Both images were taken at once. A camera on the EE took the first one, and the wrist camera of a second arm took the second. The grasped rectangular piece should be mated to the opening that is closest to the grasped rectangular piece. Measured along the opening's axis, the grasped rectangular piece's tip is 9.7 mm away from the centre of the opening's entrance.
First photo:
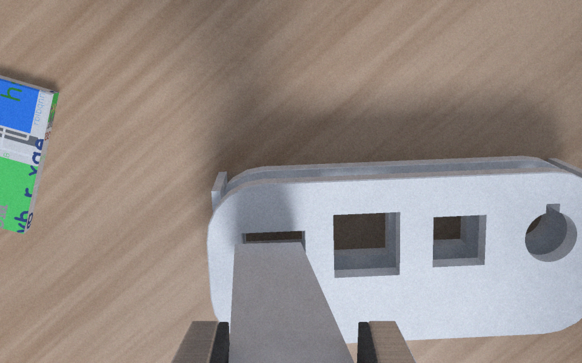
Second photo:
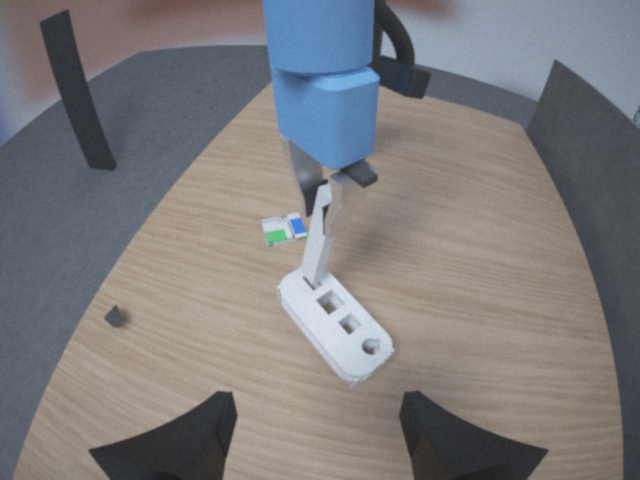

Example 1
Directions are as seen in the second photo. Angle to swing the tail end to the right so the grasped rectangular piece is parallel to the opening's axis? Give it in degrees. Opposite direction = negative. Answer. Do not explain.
-7

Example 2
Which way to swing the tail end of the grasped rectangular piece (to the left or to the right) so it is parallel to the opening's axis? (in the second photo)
Left

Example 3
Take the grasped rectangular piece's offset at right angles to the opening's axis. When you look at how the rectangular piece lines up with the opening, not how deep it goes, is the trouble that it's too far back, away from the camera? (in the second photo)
Yes

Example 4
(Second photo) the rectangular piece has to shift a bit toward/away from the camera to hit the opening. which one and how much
toward, 1.1 mm

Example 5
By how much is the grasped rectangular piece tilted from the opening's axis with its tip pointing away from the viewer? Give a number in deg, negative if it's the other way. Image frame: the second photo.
-2

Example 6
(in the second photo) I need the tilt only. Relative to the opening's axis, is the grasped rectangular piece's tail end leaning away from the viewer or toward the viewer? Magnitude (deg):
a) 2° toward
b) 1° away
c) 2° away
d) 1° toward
c

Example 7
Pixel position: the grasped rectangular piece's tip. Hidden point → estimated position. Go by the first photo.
(268, 261)

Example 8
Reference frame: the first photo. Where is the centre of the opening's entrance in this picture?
(273, 249)

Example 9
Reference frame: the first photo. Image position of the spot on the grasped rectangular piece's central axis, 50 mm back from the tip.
(277, 313)

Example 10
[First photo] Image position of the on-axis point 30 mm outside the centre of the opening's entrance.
(274, 285)

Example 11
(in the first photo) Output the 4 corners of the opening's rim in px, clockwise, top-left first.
(240, 233), (305, 230), (306, 265), (242, 268)

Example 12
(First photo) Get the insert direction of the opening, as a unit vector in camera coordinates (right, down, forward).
[-0.03, -0.23, 0.97]

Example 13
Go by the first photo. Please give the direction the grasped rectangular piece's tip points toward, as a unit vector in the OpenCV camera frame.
[-0.08, -0.12, 0.99]

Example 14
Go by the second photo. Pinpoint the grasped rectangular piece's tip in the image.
(310, 275)

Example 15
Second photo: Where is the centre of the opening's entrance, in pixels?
(312, 281)

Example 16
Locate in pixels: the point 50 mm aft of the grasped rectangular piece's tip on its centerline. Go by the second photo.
(319, 244)

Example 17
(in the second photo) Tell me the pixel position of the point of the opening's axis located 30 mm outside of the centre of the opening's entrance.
(313, 264)

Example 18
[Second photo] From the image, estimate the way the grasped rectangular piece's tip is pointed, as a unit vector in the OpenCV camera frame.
[-0.17, 0.66, 0.73]

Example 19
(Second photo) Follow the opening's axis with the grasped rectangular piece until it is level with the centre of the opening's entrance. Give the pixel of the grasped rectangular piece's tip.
(310, 280)

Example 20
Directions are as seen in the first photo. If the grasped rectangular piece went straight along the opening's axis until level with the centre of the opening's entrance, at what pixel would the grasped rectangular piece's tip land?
(268, 251)
